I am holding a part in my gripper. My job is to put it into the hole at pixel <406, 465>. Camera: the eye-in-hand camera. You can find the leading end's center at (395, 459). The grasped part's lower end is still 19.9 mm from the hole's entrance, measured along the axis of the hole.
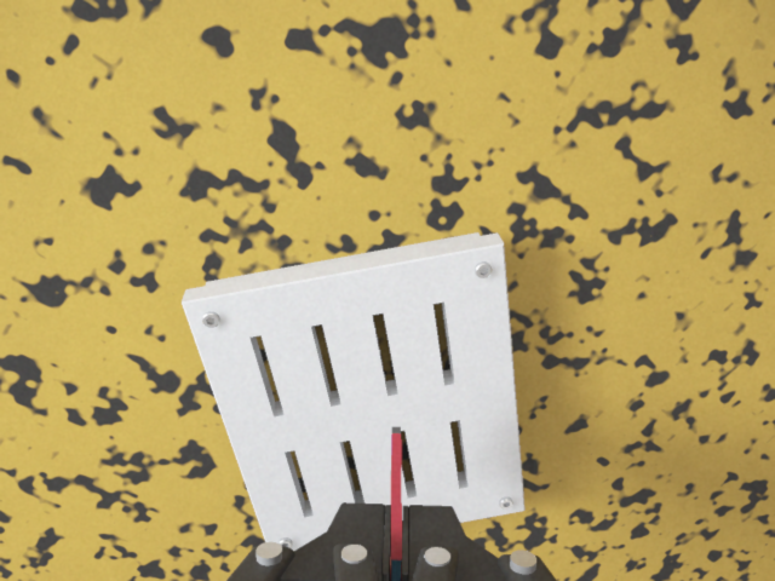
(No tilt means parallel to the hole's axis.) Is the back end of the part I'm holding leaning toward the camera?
No.

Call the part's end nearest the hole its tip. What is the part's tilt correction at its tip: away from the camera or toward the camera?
The tip needs 9° away from the camera.

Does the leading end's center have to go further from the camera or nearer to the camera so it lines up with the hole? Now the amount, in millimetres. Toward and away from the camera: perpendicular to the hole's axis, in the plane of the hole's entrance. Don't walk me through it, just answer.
Further, 21.0 mm

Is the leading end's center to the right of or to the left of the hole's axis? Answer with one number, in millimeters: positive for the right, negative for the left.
-2.5

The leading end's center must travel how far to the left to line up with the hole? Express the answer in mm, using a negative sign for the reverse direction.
-2.5

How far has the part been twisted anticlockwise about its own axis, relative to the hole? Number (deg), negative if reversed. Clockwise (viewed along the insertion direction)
-9

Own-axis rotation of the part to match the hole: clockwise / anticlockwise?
Anticlockwise

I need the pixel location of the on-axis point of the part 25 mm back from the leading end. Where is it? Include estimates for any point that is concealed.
(395, 559)

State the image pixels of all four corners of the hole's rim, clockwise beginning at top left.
(394, 432), (405, 430), (417, 496), (407, 498)

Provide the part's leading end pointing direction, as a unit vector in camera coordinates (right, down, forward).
[0.01, -0.62, 0.79]

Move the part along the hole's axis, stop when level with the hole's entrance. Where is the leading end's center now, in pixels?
(387, 406)

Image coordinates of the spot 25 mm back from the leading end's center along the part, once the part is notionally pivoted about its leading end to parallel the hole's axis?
(408, 545)
